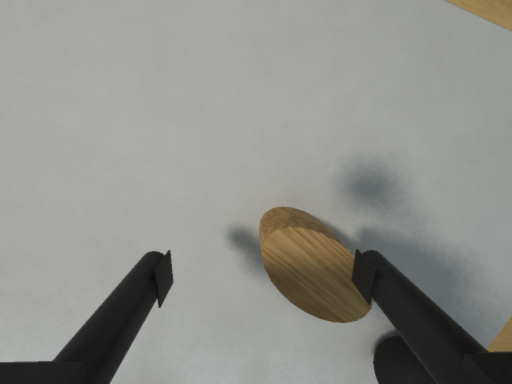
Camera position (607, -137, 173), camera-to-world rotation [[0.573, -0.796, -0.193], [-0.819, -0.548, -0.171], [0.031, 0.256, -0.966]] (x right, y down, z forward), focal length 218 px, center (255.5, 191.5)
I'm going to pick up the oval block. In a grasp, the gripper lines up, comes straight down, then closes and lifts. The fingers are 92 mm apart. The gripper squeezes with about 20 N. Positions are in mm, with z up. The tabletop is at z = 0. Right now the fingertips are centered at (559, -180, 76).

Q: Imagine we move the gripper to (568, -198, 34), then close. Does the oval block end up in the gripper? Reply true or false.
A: false

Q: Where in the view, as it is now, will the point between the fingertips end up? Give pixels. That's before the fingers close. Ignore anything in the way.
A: (288, 233)

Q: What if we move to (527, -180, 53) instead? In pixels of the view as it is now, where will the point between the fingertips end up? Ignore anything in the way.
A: (233, 280)

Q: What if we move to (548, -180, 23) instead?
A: (251, 234)

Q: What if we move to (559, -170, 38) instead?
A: (248, 225)

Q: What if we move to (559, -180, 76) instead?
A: (263, 264)

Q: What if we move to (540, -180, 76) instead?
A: (243, 292)

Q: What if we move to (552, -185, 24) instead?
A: (259, 233)

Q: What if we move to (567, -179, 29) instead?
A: (265, 217)

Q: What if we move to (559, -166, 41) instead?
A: (242, 222)
